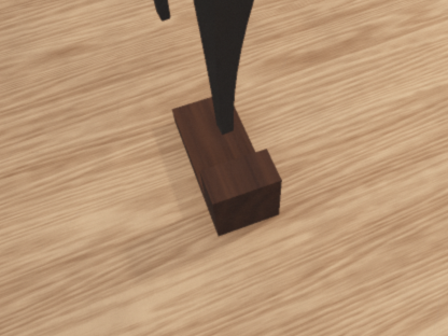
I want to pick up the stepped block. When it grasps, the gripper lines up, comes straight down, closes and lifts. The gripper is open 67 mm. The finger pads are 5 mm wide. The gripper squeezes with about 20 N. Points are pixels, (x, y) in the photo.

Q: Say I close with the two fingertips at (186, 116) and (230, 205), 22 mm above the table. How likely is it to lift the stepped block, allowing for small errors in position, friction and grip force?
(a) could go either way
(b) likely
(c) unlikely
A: c
